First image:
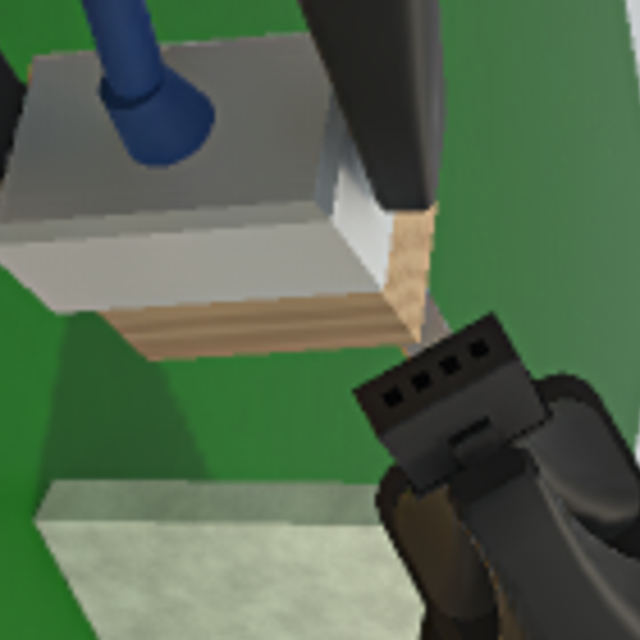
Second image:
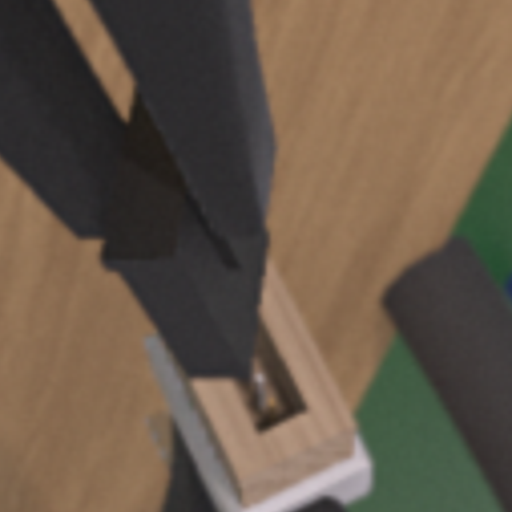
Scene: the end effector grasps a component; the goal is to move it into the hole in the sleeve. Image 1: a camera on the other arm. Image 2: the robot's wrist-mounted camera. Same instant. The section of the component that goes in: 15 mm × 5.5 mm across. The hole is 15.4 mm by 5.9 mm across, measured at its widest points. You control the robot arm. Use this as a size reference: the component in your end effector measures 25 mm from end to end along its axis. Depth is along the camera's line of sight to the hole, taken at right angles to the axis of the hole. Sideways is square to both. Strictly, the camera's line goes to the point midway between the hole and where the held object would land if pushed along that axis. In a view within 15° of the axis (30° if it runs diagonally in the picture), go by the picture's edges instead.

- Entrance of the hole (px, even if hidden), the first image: (295, 278)
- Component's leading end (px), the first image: (436, 373)
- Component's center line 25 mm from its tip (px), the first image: (474, 436)
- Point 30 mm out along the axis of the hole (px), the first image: (412, 420)
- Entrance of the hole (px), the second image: (253, 362)
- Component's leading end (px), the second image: (232, 307)
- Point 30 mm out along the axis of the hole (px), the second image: (242, 246)
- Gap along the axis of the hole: 26 mm
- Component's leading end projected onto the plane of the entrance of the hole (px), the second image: (242, 400)
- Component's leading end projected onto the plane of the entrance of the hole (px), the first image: (339, 246)
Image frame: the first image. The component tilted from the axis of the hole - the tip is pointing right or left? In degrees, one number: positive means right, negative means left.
1
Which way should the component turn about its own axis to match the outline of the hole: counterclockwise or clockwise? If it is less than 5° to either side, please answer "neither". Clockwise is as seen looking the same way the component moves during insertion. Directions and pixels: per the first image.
Counterclockwise
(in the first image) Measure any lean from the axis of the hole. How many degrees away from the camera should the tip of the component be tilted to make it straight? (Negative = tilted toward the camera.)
13°
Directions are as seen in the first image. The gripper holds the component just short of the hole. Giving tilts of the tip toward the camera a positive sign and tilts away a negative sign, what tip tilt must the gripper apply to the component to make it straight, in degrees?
-13°
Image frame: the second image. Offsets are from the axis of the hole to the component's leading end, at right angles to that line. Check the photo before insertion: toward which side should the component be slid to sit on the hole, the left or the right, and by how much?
The right, 1 mm
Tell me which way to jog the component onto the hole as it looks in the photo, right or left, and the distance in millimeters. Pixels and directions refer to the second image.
Right, 1 millimeter
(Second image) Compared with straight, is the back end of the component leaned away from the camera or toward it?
Away from the camera
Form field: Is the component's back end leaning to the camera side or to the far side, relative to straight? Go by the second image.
The back end leans 6° to the far side.
